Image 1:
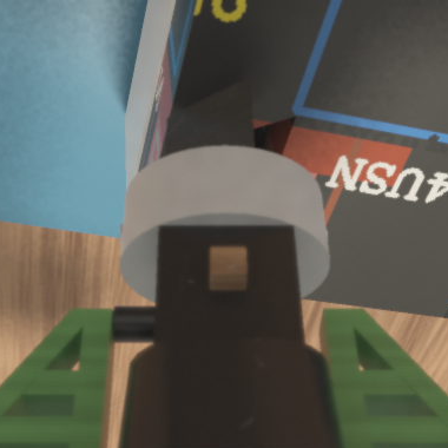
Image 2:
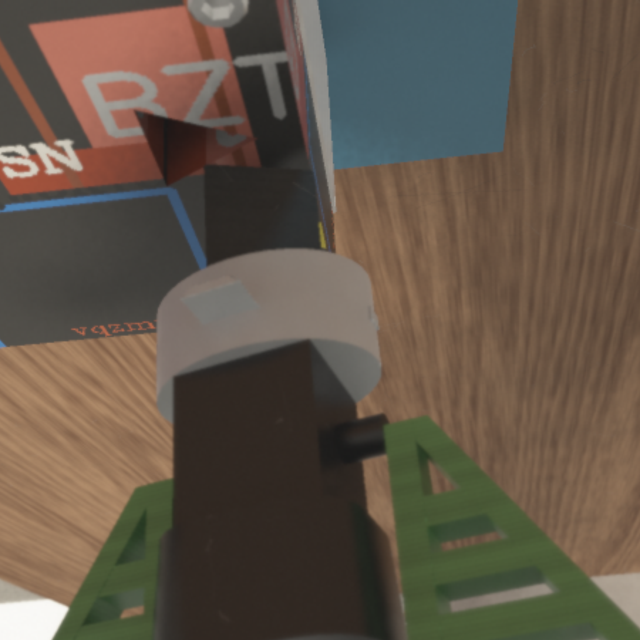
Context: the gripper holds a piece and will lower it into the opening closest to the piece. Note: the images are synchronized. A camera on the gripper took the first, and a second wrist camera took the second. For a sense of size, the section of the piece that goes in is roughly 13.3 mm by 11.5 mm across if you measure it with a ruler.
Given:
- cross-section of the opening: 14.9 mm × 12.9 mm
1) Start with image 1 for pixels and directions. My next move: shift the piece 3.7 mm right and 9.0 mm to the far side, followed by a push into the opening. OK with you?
Not yet. Swing the piece's back end 5° right and 6° to the near side, pivoting on its tip. Turn it 14° clockwise, as seen from its back end. Then make that move, and slide it straight in.
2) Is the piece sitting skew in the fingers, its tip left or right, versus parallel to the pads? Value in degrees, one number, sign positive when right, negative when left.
0
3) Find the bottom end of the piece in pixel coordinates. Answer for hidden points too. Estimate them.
(221, 115)
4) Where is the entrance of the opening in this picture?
(254, 153)
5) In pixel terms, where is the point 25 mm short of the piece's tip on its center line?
(224, 242)
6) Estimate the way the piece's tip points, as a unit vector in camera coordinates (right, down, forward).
[0.00, -0.81, 0.59]
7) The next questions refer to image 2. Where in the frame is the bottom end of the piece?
(256, 188)
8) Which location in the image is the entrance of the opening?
(186, 146)
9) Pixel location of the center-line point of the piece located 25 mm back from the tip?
(266, 357)
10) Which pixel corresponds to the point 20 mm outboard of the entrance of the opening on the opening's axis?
(186, 294)
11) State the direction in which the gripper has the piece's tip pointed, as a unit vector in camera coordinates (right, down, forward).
[-0.08, -0.87, 0.48]
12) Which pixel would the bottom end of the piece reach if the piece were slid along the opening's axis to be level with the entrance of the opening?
(255, 173)
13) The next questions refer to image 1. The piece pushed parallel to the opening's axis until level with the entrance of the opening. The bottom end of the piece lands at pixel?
(219, 107)
